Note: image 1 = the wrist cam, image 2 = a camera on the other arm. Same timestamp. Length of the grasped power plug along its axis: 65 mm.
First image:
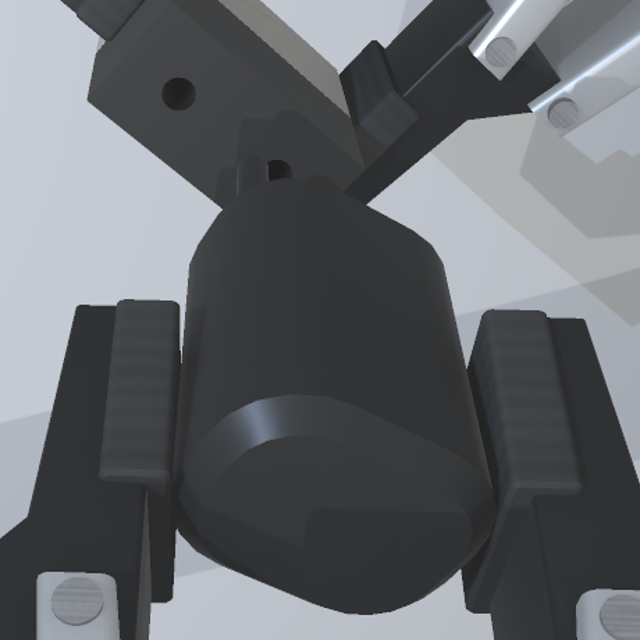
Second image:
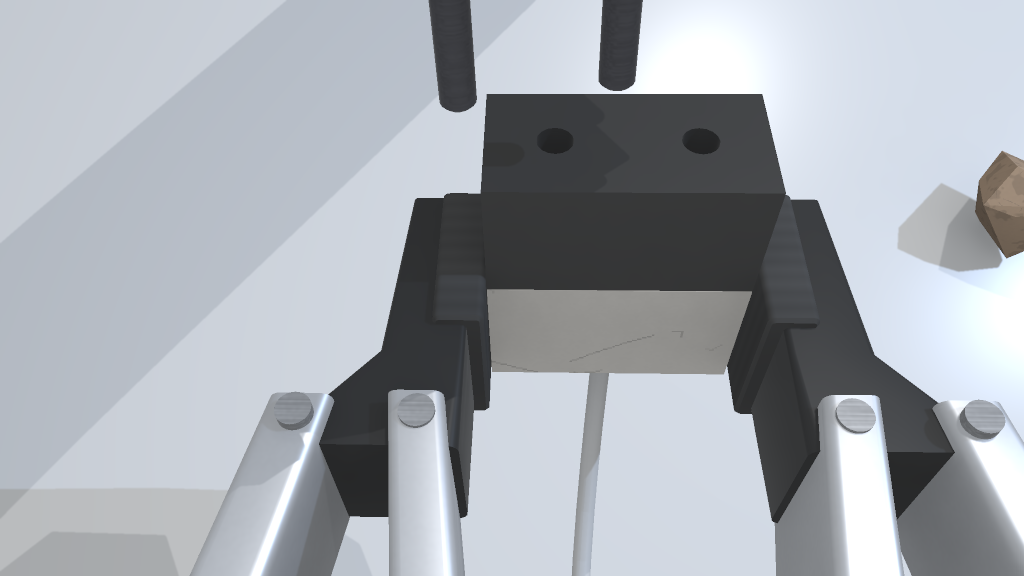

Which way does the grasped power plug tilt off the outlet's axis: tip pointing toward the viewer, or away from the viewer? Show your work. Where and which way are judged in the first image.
If it were straight, the grasped power plug would be seen about 26° from end-on
It's seen about 30° from end-on
Its back end leans 30 - 26 = 4° away from the viewer, so its tip points toward the viewer
So: Toward
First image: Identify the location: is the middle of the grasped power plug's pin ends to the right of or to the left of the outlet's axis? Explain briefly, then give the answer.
Tip at (311, 199), outlet at (228, 135)
Gap along the axis ≈ 11.0 mm
Pushed straight in, it lands at (304, 166)
Its miss has a component of 72.1 px to the right
Scale that way ≈ 6.84 px/mm
Offset = 72.1 / 6.84 = 10.5 mm
So: Right
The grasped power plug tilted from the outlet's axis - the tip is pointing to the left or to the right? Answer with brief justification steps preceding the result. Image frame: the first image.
Tip at (311, 199)
50 mm back along its center line: (326, 432)
If it were straight, that would be at (349, 406)
The difference has a component of 25.1 px to the left
At about 9.39 px/mm, that's 25.1 / 9.39 = 2.7 mm
Its back end leans asin(2.7 / 50) = 3° that way, so its tip points to the right
So: Right
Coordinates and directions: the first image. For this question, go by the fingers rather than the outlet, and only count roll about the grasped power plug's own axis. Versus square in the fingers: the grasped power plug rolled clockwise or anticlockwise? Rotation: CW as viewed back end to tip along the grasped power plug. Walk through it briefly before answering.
Across its tip, its midline runs from (240, 161) to (379, 235)
Square in the fingers, that would run from (228, 196) to (393, 201)
So it's rolled about 29° clockwise
So: Clockwise
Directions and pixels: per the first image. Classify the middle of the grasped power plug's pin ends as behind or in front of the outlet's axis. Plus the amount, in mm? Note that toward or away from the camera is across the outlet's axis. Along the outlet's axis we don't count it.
Behind, 6.5 mm
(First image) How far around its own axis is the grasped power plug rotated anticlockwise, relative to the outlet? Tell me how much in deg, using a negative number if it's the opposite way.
12
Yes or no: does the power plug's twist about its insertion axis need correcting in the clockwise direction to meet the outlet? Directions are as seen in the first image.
Yes
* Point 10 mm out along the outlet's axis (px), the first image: (230, 164)
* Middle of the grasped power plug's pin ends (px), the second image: (538, 93)
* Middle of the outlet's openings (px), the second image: (627, 140)
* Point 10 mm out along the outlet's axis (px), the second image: (635, 79)
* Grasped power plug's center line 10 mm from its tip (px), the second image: (537, 16)
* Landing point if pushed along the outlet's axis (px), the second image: (537, 161)
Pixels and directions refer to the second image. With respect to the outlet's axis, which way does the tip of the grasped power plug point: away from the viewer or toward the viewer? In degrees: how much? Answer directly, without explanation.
Toward, 5°
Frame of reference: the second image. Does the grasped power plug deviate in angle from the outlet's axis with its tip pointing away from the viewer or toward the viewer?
Toward
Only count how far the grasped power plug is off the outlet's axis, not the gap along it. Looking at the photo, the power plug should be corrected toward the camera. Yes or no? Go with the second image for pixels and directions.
No
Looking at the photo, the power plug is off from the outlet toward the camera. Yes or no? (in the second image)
Yes
